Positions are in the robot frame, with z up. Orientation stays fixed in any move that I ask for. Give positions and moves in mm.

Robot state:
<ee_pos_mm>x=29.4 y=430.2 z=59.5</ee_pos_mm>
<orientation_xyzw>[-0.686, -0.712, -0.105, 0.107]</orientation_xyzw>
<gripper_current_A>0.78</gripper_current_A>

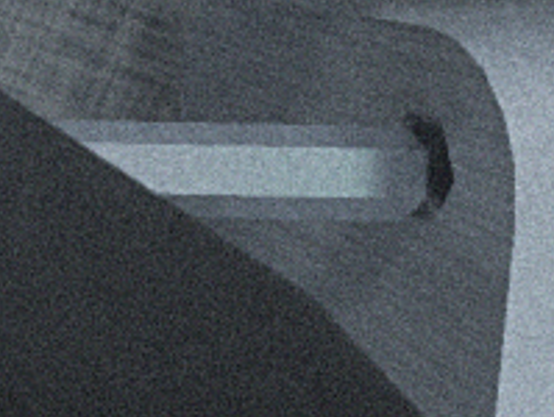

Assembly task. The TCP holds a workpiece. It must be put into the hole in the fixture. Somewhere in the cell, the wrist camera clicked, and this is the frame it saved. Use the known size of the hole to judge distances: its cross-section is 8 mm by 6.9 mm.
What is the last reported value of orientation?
[-0.686, -0.712, -0.105, 0.107]

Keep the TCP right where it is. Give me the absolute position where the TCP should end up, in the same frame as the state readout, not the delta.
x=29.4 y=430.2 z=59.5
